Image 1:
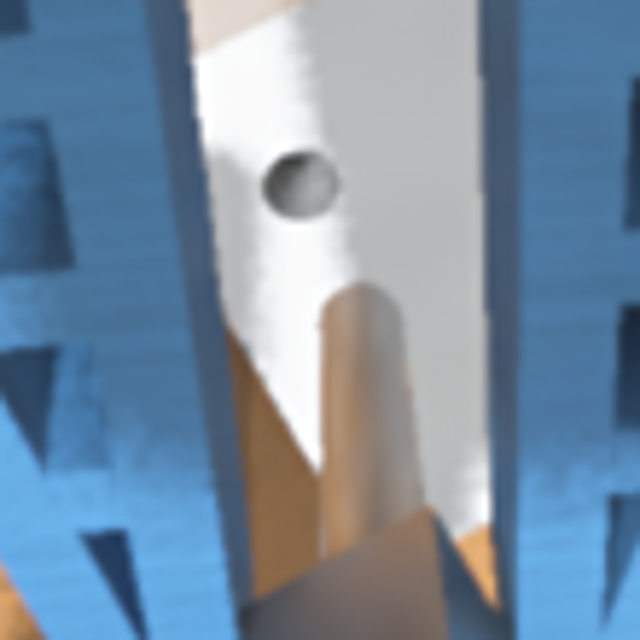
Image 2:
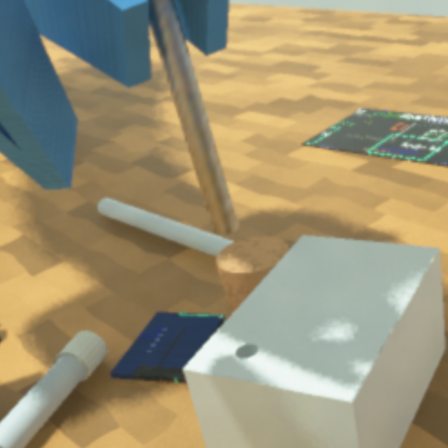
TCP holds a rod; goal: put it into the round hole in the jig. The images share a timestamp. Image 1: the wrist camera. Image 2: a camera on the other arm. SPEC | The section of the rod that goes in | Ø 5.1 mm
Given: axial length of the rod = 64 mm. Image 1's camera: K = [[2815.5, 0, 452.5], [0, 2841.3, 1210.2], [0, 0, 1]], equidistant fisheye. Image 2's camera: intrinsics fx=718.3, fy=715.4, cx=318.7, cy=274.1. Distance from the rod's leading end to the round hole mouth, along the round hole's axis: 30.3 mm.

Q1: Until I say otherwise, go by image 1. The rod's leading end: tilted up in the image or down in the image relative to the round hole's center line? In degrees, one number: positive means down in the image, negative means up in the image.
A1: 0

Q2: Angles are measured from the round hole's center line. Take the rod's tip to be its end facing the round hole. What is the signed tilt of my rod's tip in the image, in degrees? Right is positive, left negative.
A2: 4°

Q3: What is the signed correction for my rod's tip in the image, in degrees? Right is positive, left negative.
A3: -4°
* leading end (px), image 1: (359, 324)
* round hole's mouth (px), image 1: (300, 186)
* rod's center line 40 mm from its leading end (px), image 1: (378, 585)
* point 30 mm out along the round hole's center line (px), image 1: (336, 312)
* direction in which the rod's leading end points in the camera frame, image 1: [-0.05, -0.57, 0.82]
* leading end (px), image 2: (226, 228)
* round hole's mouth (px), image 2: (246, 351)
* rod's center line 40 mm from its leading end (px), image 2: (165, 25)
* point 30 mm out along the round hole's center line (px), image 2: (219, 231)
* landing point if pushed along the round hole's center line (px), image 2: (253, 349)
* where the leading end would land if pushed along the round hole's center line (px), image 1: (320, 195)

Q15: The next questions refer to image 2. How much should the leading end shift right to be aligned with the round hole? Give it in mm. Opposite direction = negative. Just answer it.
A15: -1.5

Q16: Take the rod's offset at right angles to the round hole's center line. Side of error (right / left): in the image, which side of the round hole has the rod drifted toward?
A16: Right

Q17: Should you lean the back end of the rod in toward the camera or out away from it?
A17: away

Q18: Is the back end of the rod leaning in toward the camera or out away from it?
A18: toward
